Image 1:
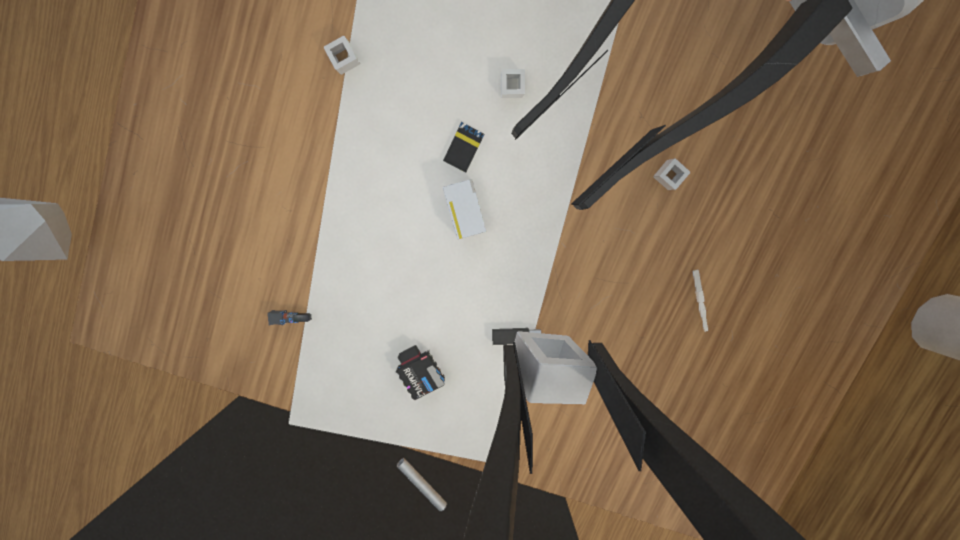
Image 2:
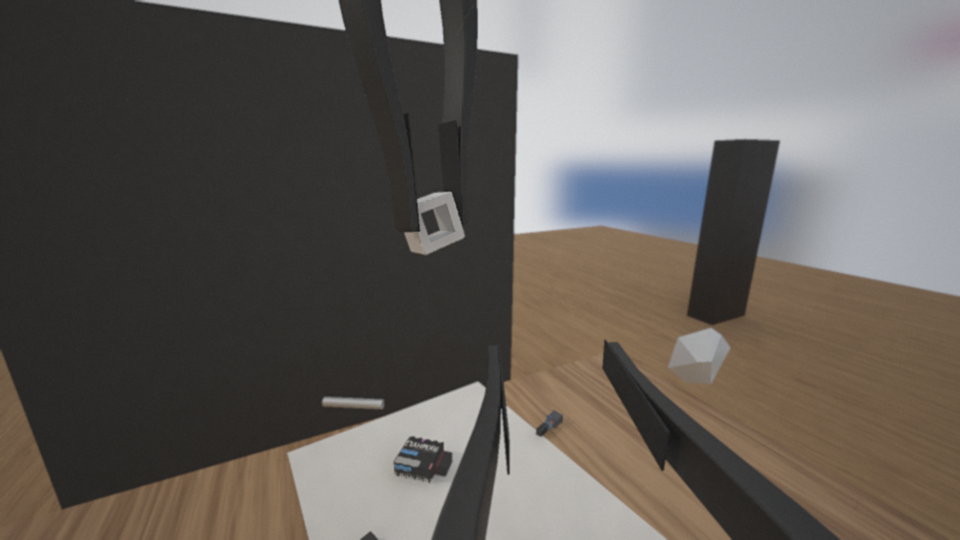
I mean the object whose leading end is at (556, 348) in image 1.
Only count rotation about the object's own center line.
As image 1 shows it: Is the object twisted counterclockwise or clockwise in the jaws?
counterclockwise

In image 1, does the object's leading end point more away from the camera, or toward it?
toward

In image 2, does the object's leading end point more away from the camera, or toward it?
toward
